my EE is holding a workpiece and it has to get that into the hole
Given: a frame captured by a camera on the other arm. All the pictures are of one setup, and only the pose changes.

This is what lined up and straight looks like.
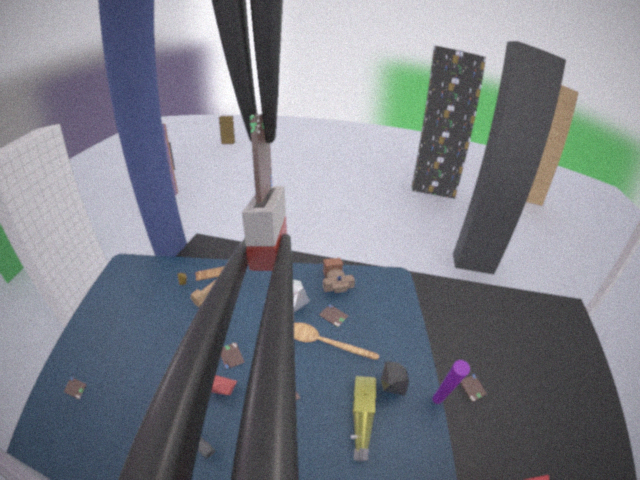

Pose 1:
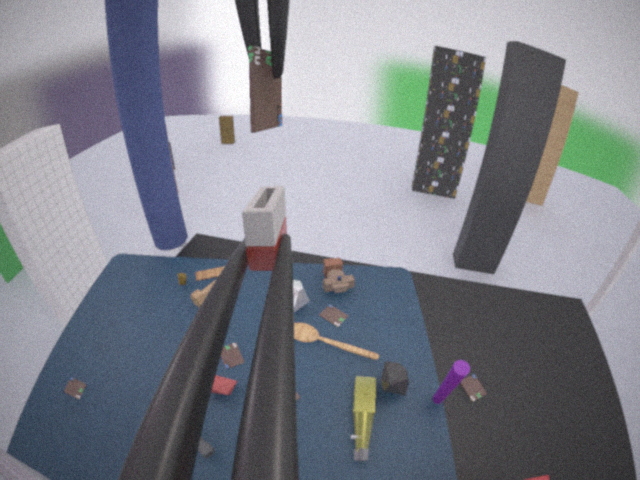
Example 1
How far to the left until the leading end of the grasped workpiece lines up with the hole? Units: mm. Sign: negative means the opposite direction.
2.6
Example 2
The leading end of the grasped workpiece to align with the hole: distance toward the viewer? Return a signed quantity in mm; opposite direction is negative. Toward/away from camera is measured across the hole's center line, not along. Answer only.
4.6
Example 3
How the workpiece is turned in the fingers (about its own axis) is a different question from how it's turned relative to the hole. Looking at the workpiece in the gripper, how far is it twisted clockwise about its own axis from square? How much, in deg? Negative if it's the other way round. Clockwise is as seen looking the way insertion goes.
16
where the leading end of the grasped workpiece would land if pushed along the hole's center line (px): (271, 193)

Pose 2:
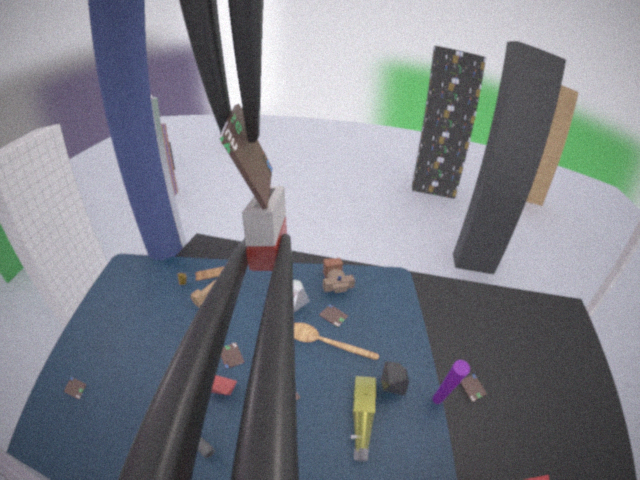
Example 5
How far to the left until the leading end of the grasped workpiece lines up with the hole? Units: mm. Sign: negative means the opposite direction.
1.3
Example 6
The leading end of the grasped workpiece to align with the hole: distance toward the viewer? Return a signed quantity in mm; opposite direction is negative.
-5.4
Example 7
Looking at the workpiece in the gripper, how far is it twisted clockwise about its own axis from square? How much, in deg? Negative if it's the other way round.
-4
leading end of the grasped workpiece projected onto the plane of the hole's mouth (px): (269, 200)

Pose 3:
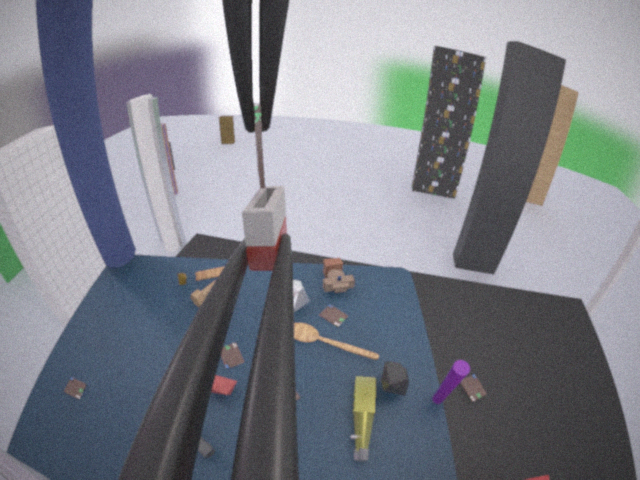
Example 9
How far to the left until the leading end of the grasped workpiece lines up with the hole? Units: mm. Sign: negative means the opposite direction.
-1.2
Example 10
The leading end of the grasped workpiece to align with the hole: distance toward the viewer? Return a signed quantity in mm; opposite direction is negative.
8.1
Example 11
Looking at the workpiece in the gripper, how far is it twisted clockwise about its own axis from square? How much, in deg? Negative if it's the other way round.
0
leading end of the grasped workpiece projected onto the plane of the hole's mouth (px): (262, 191)

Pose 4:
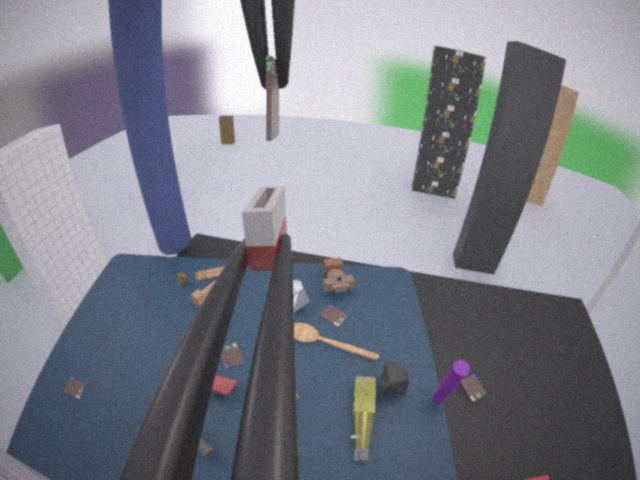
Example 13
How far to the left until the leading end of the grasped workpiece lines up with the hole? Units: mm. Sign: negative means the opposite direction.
4.5
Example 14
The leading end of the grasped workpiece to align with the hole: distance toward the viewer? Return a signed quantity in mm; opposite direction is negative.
5.9
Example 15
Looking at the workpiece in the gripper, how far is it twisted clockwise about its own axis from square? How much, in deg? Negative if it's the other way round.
-3
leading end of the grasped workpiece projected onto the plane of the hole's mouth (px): (276, 191)

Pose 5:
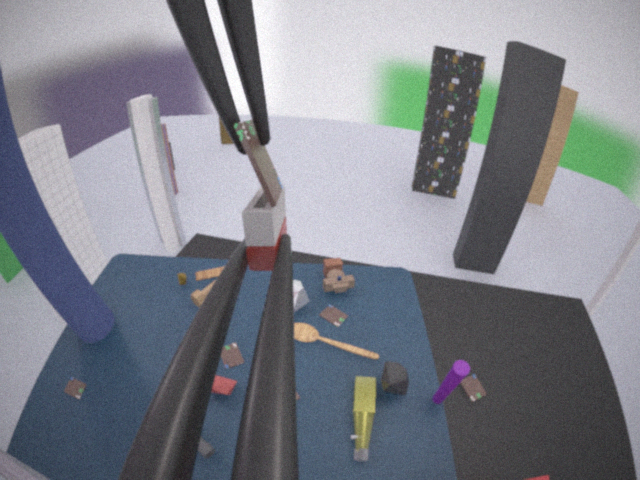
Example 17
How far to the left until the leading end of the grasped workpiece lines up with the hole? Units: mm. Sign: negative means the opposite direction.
5.0
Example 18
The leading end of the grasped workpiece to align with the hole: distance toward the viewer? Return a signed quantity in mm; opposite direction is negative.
-4.4
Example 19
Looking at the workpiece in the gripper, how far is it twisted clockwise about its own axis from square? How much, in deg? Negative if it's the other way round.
28
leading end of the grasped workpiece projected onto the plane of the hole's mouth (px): (278, 199)

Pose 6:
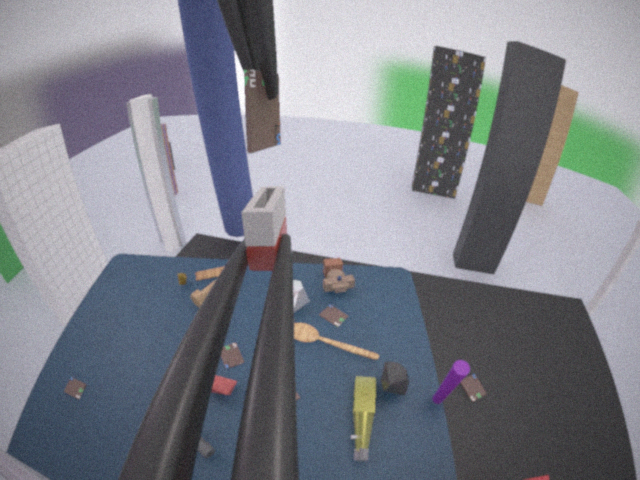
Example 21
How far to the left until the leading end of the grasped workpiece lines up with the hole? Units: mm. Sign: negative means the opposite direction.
1.3
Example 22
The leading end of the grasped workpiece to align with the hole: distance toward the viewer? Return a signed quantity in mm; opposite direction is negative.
7.7
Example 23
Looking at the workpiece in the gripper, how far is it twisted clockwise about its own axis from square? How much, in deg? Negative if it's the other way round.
0
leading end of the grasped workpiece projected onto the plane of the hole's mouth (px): (268, 191)

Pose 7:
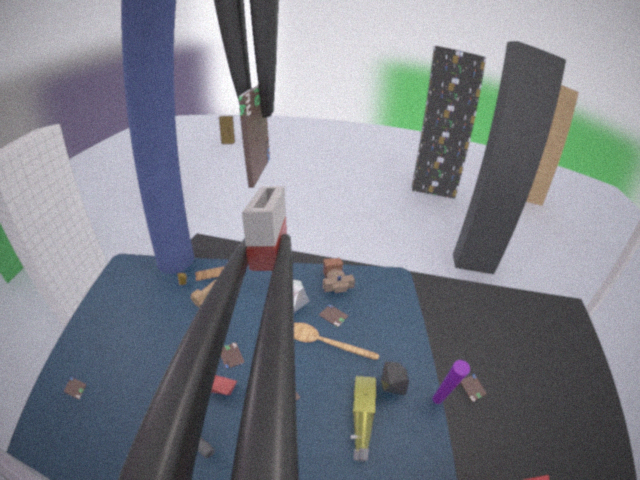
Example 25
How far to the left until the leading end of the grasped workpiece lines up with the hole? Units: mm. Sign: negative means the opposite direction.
-1.4
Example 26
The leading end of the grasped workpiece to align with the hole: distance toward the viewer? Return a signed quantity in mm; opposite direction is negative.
-5.4
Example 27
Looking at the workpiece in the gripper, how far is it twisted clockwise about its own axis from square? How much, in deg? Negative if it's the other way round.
1
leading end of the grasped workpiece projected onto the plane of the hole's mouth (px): (262, 201)
